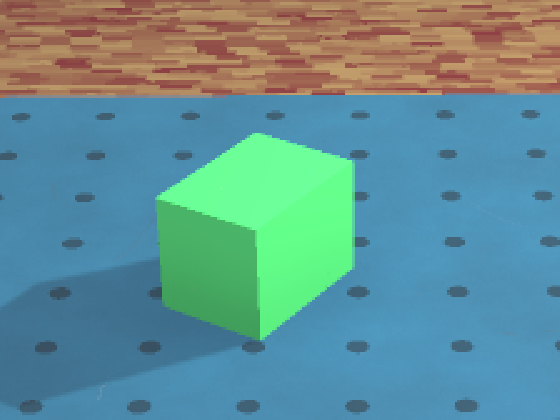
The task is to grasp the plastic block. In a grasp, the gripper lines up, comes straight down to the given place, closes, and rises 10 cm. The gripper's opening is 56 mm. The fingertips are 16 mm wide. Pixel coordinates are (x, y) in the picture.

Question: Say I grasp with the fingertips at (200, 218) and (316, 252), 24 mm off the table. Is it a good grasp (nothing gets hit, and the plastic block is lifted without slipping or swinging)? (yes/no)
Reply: yes
